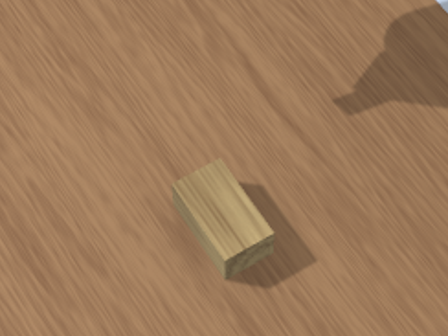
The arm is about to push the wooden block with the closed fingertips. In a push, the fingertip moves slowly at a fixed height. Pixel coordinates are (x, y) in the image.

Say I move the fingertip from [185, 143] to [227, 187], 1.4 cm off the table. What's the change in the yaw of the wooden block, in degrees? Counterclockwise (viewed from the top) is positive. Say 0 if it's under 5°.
-12
